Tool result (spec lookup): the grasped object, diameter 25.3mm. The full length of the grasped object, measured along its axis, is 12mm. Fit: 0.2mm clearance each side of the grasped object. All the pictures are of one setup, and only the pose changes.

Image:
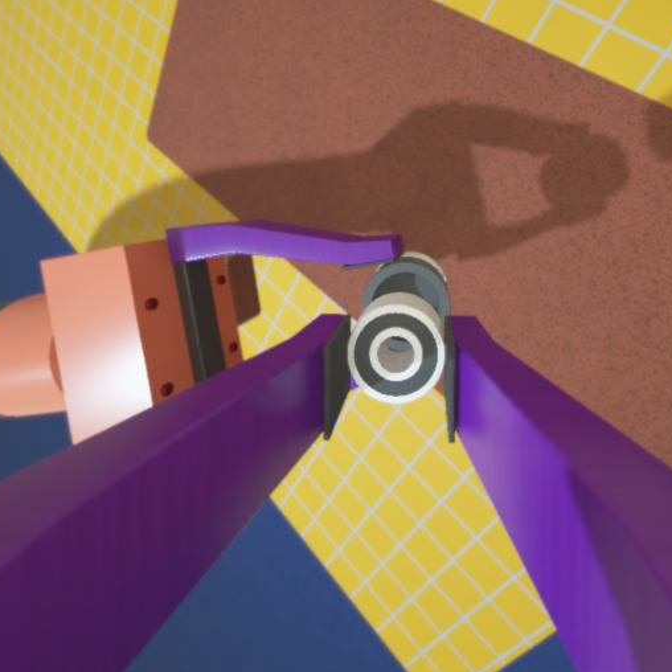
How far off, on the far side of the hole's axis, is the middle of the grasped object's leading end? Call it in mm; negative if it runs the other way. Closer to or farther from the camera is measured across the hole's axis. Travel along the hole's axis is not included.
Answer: -0.1
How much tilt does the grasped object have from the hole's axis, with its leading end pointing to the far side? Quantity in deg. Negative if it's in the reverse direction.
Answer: -0.4
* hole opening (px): x=405, y=306
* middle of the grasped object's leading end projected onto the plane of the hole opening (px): x=405, y=306

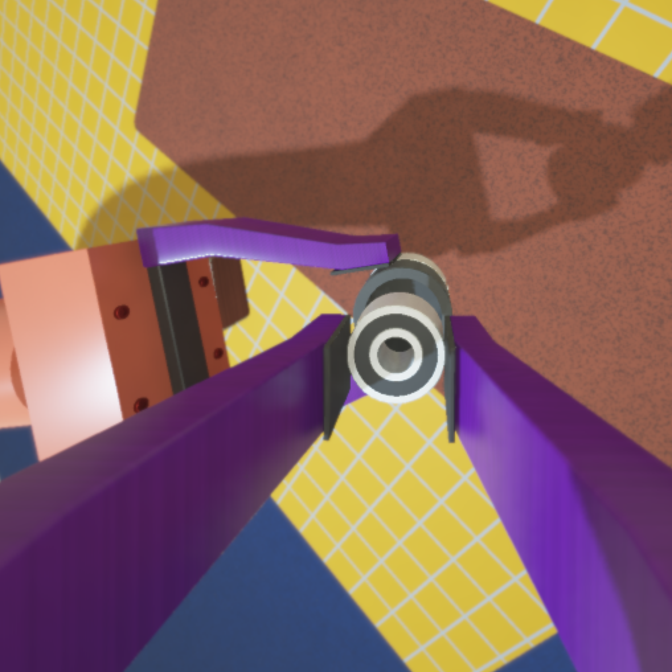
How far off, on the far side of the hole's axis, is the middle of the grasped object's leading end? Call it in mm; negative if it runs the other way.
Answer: -0.1
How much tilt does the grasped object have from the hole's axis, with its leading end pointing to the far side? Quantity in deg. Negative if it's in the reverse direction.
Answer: 0.0
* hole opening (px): x=402, y=316
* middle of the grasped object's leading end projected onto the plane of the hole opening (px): x=403, y=316

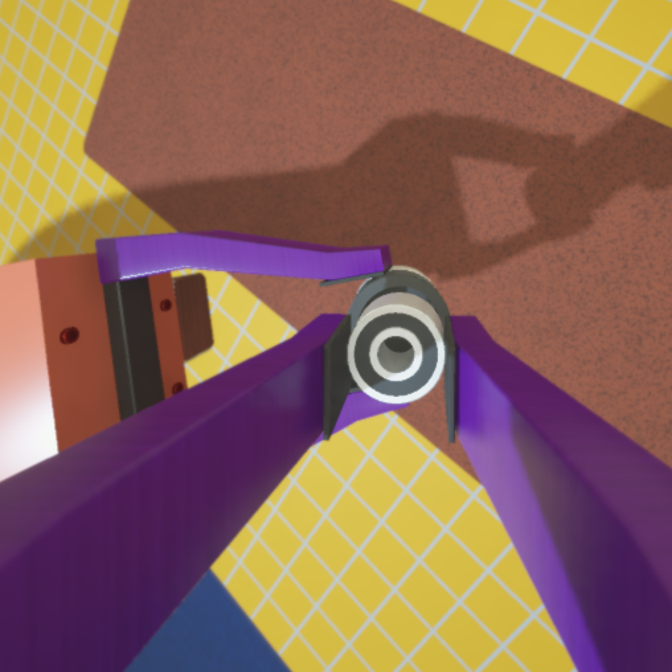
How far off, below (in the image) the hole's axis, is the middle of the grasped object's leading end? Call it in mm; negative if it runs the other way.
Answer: 0.0
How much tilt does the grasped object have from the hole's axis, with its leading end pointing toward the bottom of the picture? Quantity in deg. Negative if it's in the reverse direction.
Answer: -4.8
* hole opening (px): x=399, y=328
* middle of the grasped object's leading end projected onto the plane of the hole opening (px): x=399, y=328

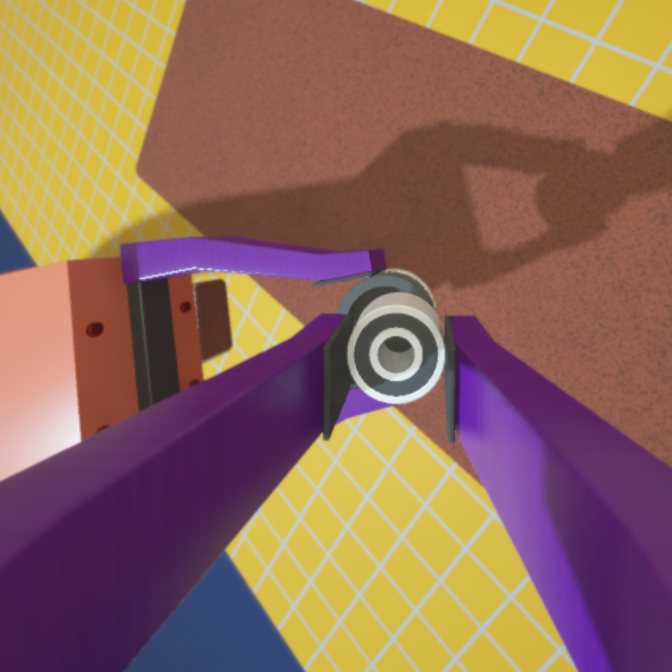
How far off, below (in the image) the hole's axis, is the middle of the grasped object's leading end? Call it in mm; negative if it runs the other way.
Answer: 0.0
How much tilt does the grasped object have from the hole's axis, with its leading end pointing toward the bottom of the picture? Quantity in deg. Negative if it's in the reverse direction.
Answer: -7.7
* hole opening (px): x=385, y=327
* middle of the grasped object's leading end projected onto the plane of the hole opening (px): x=401, y=327

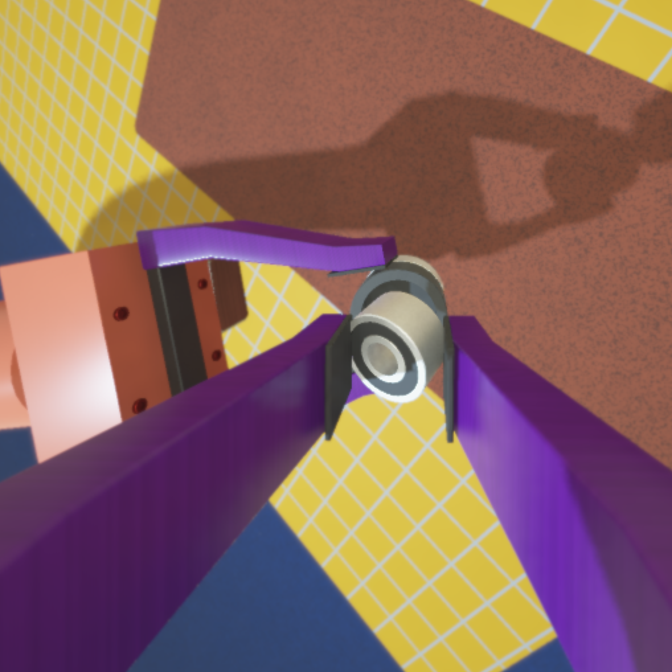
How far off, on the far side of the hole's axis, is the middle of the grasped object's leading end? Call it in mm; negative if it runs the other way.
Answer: -3.2
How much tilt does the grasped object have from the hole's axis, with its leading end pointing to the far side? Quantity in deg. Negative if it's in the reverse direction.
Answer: -21.6
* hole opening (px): x=398, y=318
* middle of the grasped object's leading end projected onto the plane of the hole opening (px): x=410, y=310

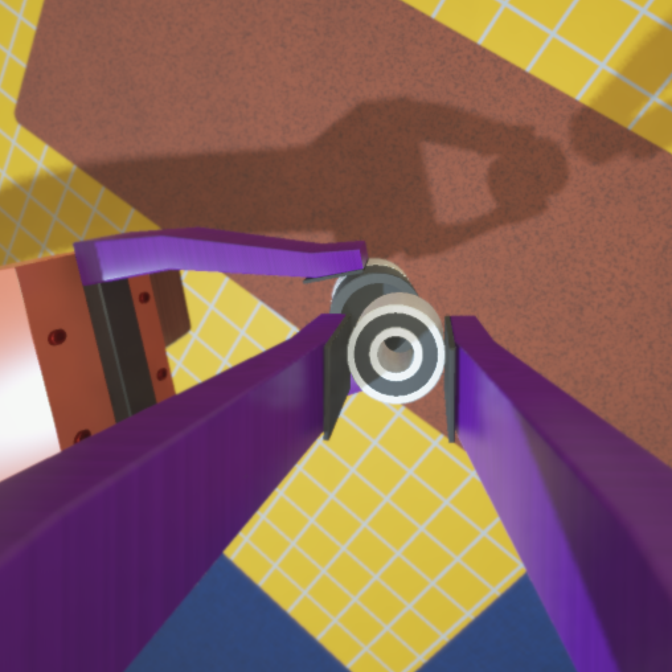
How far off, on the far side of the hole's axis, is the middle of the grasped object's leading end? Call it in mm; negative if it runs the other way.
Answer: -1.9
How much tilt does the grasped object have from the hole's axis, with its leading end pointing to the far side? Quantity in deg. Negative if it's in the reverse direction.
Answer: 4.3
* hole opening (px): x=377, y=319
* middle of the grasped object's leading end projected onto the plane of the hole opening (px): x=390, y=309

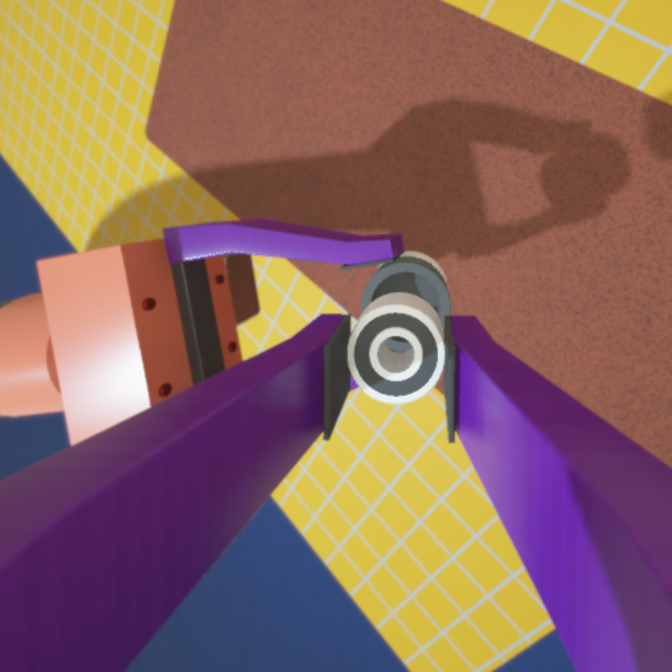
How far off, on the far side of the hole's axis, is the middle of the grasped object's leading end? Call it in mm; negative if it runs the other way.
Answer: 0.0
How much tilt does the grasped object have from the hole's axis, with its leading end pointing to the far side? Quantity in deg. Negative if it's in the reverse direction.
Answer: 0.0
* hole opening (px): x=405, y=307
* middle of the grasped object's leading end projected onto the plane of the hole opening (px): x=405, y=307

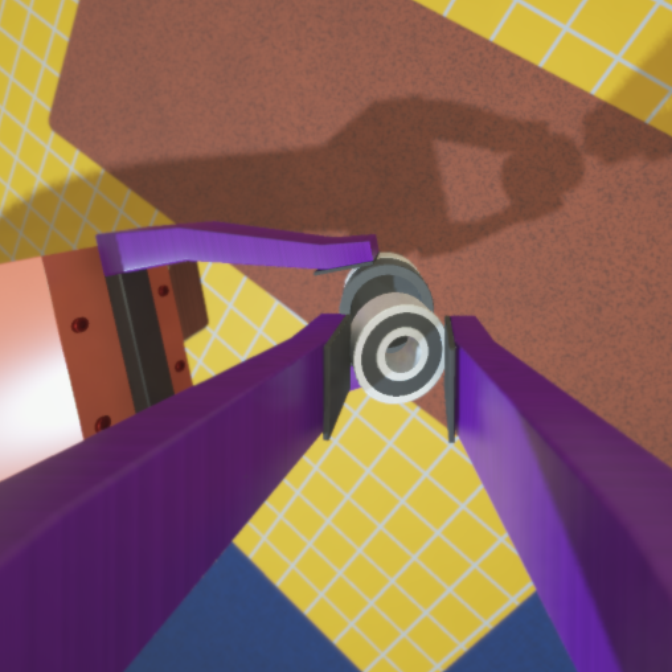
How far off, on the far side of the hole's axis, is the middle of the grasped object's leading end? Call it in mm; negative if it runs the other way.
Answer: 0.1
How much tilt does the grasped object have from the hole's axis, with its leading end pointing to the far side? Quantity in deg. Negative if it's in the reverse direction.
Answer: -1.8
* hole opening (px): x=387, y=311
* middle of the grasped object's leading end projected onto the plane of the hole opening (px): x=388, y=311
